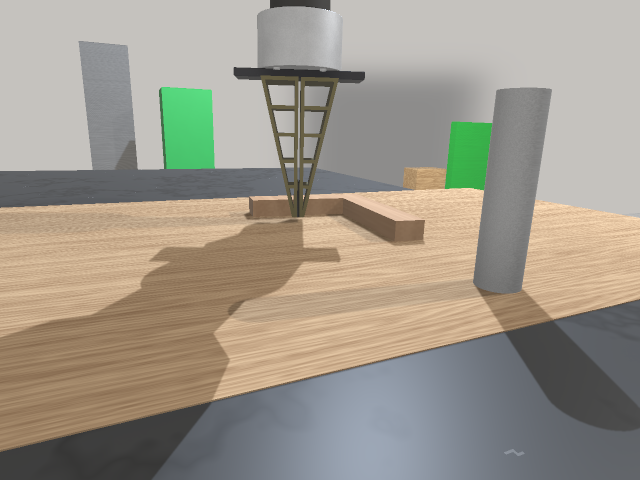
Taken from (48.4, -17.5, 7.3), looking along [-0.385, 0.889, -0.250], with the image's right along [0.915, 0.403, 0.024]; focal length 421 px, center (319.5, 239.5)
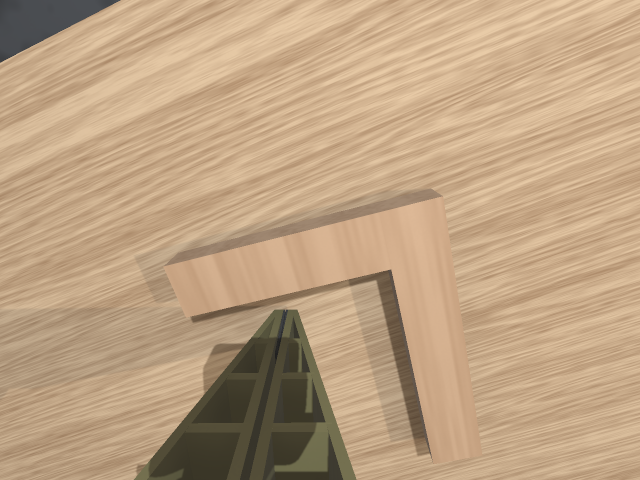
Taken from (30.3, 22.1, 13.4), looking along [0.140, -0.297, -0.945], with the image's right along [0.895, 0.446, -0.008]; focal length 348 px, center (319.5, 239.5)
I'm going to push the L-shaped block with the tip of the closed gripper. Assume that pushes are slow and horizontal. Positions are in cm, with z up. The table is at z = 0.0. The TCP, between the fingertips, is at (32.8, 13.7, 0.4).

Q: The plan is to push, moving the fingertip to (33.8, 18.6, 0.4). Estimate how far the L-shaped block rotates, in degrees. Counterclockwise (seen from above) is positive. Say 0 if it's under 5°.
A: -19
